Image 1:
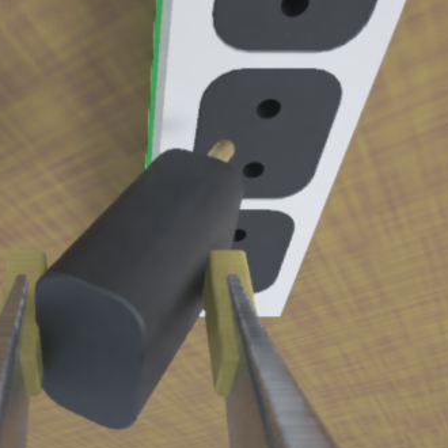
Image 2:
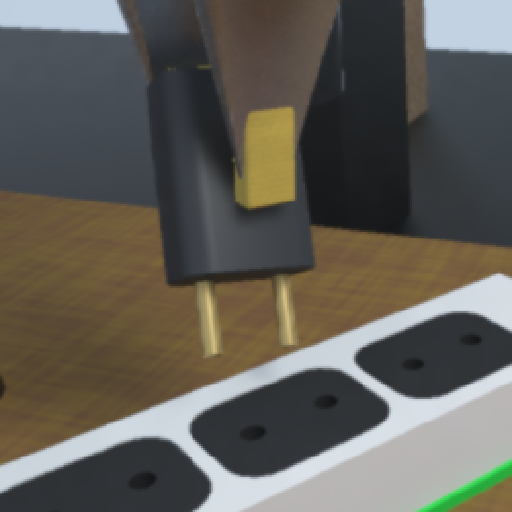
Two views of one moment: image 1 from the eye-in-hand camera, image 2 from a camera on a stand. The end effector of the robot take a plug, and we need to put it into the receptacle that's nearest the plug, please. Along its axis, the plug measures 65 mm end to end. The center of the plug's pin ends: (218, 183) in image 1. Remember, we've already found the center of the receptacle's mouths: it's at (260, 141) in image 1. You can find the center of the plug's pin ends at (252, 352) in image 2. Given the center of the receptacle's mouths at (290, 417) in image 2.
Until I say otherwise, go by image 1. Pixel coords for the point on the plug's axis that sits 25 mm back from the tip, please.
(177, 237)
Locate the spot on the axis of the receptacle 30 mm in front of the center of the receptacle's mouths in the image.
(280, 232)
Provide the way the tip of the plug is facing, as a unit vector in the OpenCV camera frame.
[0.46, -0.57, 0.68]
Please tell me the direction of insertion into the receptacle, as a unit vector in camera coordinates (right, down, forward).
[0.00, -0.81, 0.59]
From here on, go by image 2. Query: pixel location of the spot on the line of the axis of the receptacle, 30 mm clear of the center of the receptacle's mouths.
(279, 298)
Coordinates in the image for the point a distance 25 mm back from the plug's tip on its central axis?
(239, 245)
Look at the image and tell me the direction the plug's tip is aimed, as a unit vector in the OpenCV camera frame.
[0.15, 0.98, -0.15]
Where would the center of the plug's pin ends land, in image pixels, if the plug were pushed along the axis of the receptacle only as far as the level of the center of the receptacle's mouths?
(257, 400)
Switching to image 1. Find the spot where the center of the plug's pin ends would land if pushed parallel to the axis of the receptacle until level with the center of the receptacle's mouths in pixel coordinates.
(213, 148)
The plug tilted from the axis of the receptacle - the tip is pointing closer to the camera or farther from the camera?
Farther
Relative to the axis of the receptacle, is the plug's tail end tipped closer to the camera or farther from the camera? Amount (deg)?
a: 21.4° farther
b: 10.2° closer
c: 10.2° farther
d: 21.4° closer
d
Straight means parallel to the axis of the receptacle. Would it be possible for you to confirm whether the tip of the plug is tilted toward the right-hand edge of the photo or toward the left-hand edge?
It is tilted toward the right-hand edge.
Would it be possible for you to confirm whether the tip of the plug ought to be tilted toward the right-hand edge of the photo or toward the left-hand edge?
It ought to be tilted toward the left-hand edge.
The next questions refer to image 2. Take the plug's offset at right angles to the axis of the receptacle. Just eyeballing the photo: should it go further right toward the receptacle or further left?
It should go further right.
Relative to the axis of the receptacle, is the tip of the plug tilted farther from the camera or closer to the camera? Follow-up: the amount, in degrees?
30.6° closer
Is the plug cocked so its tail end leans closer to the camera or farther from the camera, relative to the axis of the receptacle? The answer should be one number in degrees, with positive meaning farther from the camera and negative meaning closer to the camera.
30.6
